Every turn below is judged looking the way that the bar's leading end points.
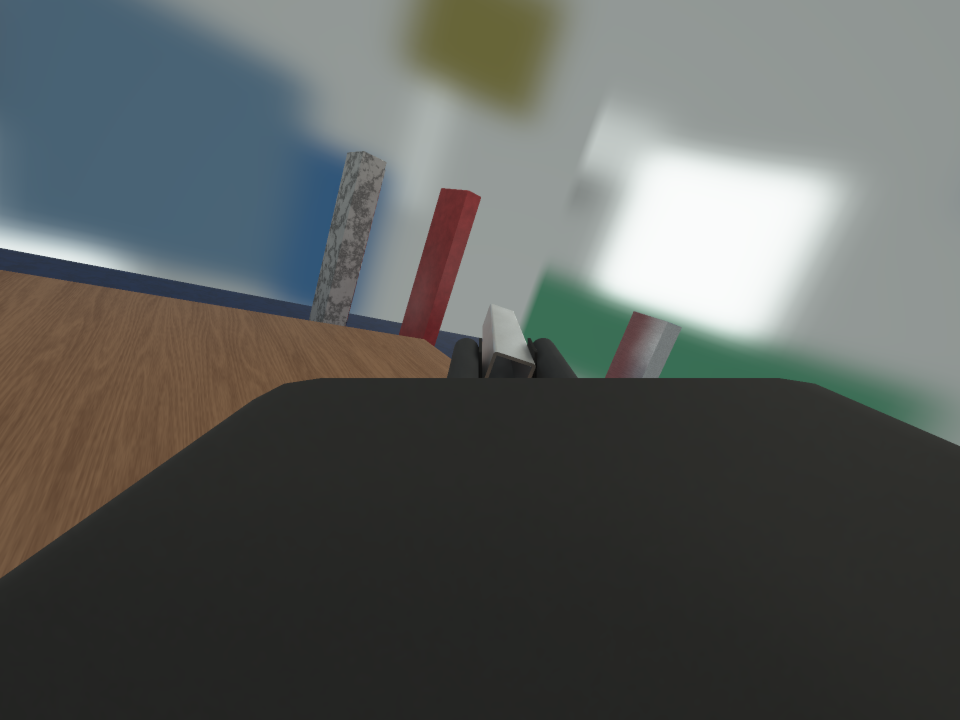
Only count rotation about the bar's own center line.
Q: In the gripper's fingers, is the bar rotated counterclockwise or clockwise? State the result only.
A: clockwise
